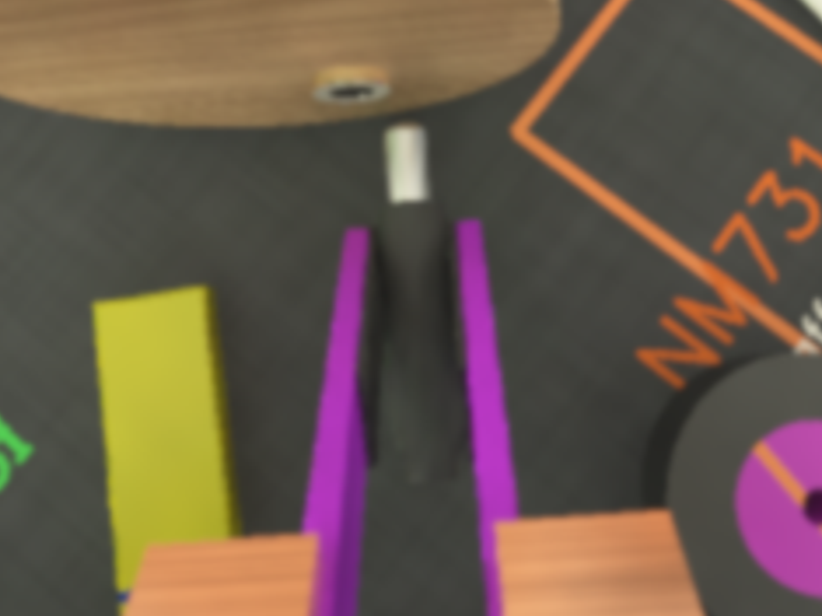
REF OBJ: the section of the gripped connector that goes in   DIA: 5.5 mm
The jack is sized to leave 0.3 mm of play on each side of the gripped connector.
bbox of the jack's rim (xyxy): [328, 85, 374, 98]
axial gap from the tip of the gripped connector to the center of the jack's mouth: 4.3 mm

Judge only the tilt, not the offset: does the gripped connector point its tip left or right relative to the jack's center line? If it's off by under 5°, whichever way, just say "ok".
ok
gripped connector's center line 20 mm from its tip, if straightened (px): (414, 277)
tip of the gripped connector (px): (404, 127)
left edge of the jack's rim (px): (328, 93)
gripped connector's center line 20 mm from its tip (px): (416, 277)
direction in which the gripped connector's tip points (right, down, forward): [-0.08, -0.97, 0.23]

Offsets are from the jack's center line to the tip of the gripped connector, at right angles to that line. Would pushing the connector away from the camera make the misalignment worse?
Yes

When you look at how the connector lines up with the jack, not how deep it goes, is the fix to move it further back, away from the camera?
No
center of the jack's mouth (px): (351, 92)

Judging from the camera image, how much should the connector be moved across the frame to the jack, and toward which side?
6.6 mm toward the left
